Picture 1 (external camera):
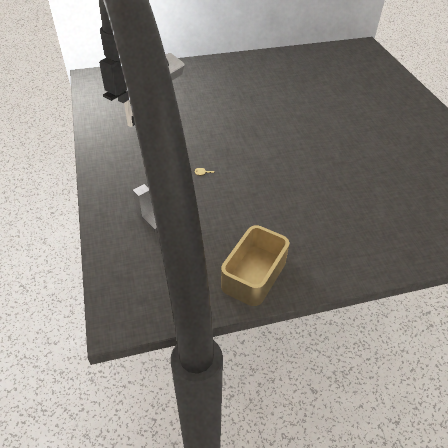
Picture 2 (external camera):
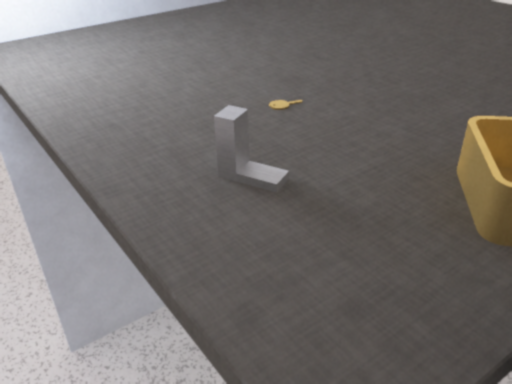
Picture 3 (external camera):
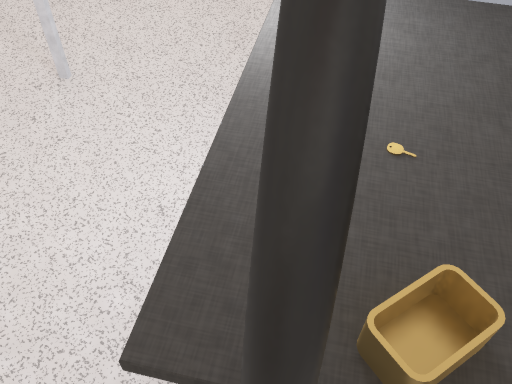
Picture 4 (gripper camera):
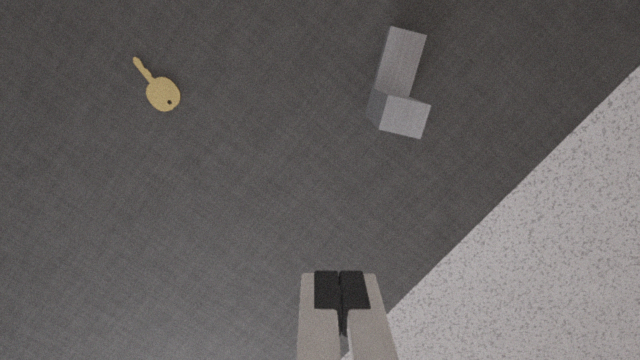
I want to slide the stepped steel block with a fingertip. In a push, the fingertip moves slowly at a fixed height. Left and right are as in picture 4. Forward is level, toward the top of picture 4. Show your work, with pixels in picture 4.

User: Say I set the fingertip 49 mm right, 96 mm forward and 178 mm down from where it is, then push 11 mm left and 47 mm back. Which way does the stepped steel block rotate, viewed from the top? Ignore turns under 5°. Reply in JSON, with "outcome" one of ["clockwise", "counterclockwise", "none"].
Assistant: Center of mass: [394, 98]
Path: [389, 47] to [373, 108]
Looking along the push, its line passes 13 mm right of the center of mass.
Pushing on the right turns it counterclockwise.
Answer: {"outcome": "counterclockwise"}
